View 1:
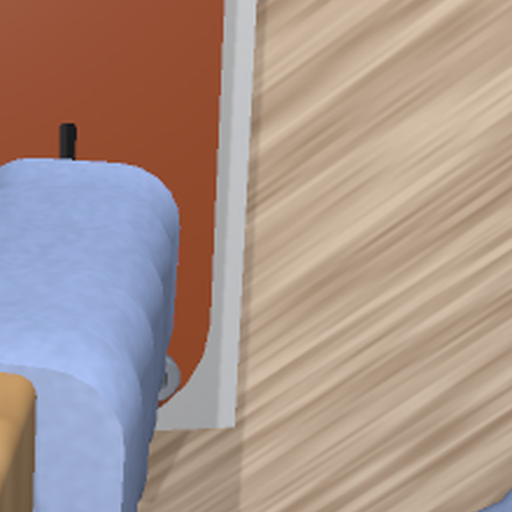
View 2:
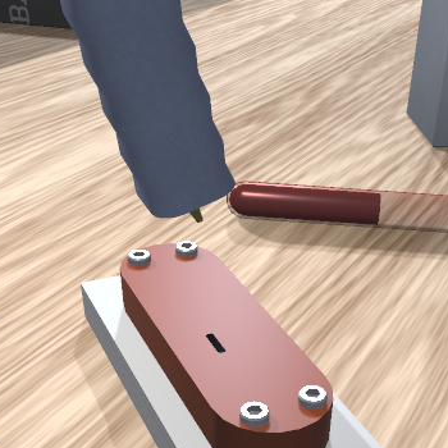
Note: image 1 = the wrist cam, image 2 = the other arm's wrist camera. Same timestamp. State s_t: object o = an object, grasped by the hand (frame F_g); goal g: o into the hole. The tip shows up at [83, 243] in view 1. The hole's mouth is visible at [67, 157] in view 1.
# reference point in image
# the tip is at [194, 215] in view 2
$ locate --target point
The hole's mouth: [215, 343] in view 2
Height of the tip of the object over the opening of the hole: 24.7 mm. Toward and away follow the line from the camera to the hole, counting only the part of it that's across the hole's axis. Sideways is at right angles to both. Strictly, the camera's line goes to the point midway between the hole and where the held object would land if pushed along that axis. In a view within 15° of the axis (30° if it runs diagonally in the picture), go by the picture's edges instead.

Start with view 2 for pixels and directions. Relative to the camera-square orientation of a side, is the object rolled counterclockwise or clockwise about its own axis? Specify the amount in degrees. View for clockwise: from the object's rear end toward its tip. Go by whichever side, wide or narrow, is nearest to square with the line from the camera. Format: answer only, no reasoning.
11.0° counterclockwise
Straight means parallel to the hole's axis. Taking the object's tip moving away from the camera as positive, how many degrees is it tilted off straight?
6.2°
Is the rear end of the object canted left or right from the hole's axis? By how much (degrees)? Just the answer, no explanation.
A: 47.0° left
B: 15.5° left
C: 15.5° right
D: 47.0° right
B
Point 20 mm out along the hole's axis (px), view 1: [109, 234]
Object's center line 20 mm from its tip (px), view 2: [152, 94]
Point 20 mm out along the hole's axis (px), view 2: [214, 242]
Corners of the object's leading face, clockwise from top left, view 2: [186, 209], [191, 207], [203, 220], [197, 223]
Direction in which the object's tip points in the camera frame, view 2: [0.19, 0.69, 0.70]
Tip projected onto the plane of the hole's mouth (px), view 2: [198, 343]
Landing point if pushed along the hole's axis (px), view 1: [36, 146]
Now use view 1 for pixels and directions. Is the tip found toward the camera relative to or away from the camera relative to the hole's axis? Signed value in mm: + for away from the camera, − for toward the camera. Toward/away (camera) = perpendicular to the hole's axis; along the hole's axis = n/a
-2.3
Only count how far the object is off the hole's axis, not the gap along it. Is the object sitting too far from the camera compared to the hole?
No
